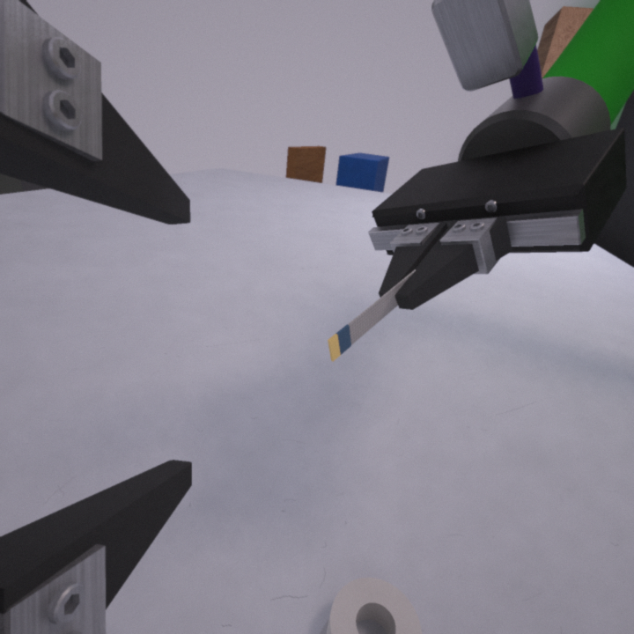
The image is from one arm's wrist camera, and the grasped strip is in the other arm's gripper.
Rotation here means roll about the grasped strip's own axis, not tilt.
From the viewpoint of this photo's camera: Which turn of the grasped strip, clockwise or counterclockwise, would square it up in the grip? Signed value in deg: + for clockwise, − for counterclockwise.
-18
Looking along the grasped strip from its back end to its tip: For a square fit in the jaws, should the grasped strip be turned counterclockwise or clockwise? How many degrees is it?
18 deg clockwise
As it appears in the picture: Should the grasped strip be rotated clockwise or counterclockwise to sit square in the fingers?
counterclockwise
